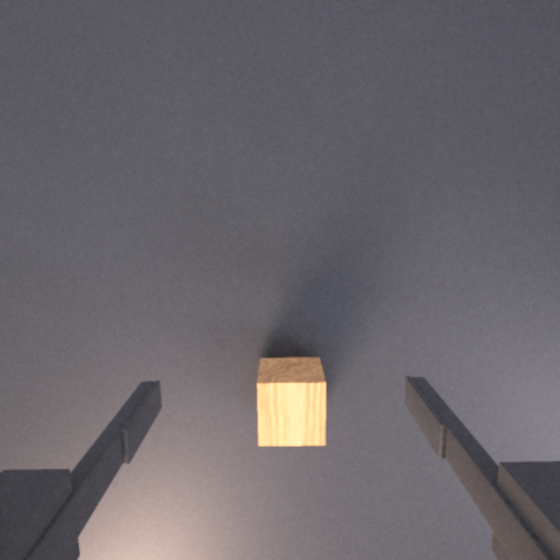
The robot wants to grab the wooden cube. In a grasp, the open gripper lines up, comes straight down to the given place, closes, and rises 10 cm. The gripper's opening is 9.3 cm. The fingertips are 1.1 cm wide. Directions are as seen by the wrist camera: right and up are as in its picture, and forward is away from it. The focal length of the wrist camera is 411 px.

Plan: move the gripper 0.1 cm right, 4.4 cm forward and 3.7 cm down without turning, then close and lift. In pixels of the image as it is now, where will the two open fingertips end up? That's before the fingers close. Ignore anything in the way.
(188, 444) and (378, 441)

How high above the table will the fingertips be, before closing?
0.9 cm

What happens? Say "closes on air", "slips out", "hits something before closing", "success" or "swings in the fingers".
closes on air
